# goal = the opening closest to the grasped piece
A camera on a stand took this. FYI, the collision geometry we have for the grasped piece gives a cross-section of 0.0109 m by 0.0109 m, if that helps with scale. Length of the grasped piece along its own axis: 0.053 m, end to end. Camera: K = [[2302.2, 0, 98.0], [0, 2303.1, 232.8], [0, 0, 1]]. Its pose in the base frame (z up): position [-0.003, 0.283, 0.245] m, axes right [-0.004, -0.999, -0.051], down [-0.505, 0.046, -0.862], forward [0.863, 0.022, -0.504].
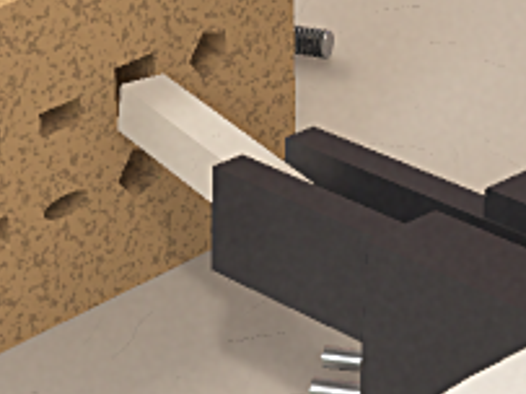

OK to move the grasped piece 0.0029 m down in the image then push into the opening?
No. That move goes the wrong way. Swing the grasped piece's tail end 8° up in the image, pivoting on its leading end. Roll it 5° counterclockwise, as seen from its tail end. Shift the grasped piece 0.0029 m up in the image. Then guide it straight in.
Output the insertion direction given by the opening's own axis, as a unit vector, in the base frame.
[0.77, 0.64, 0.00]
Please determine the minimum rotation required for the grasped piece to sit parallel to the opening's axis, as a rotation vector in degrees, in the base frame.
[-3, 4, 6]
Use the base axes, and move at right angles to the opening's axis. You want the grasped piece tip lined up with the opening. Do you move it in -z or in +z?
+z
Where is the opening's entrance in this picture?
[136, 84]
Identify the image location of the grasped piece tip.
[139, 101]
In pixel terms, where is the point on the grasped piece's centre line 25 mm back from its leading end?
[208, 153]
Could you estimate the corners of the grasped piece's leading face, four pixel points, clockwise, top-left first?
[120, 84], [162, 73], [158, 117], [116, 129]
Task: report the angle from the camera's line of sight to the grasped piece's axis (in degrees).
45°
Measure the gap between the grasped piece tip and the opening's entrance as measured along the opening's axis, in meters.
0.0031 m
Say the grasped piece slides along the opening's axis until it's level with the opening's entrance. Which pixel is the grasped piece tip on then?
[130, 96]
